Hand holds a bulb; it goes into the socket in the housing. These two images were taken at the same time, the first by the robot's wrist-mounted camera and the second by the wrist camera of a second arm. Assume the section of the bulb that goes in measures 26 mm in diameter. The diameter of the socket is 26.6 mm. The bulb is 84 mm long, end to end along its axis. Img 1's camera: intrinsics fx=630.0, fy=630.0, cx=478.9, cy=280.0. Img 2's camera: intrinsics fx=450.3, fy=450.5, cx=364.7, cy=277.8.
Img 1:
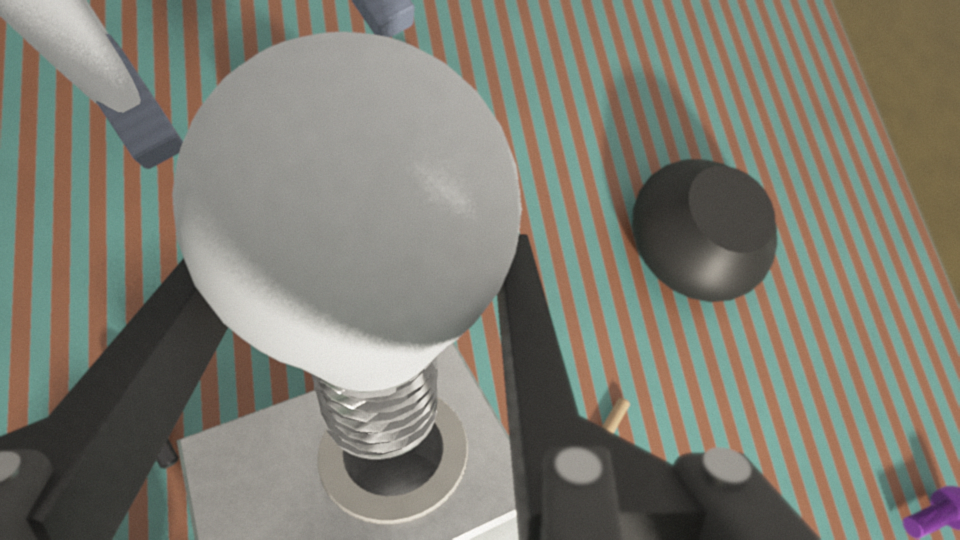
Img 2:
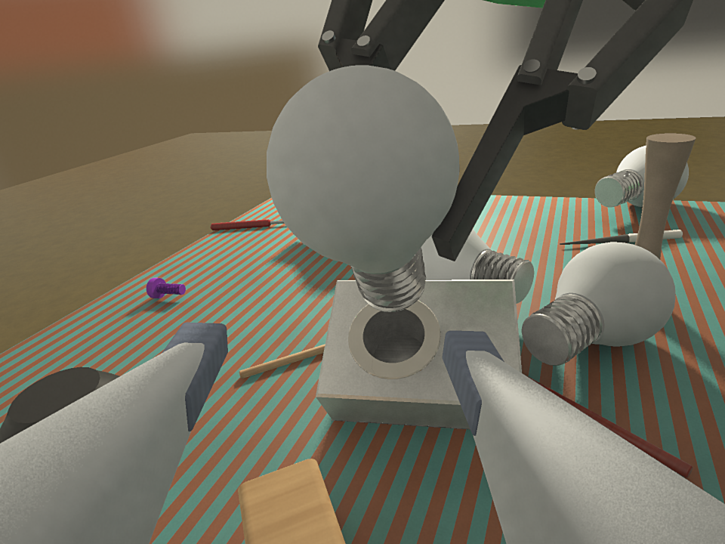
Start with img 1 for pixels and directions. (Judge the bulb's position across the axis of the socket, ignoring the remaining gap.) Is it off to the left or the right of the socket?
left
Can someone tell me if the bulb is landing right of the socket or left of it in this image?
It's landing left of it.
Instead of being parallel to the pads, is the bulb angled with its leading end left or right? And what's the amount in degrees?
1° left
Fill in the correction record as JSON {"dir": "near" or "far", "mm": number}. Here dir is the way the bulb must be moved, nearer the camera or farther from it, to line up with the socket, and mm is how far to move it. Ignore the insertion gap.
{"dir": "far", "mm": 7}
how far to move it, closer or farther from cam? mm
farther, 7 mm
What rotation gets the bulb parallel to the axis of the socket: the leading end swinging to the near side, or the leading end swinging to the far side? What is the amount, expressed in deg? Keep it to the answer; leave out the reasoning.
0°
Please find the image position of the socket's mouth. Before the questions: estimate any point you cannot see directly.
(393, 448)
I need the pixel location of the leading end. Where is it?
(381, 410)
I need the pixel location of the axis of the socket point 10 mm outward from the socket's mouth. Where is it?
(390, 428)
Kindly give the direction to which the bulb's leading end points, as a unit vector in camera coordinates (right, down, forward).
[-0.04, 0.71, 0.71]
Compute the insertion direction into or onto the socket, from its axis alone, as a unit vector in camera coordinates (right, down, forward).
[-0.02, 0.70, 0.72]
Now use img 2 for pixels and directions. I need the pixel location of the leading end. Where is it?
(392, 284)
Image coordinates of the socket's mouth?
(393, 334)
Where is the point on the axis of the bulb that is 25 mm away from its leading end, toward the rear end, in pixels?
(382, 243)
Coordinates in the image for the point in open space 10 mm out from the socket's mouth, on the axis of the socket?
(390, 322)
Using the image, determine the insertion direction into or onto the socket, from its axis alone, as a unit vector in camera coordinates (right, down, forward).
[0.17, 0.57, 0.80]
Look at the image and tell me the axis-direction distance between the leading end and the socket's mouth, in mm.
29
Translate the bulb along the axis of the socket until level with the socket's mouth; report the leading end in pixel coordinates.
(401, 321)
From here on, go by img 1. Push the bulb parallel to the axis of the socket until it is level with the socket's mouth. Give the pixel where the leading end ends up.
(391, 471)
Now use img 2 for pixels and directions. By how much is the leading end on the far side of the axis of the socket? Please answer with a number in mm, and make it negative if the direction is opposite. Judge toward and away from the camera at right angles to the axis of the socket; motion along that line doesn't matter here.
+5
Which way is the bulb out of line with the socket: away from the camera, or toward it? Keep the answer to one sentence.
It is out of line away from the camera.
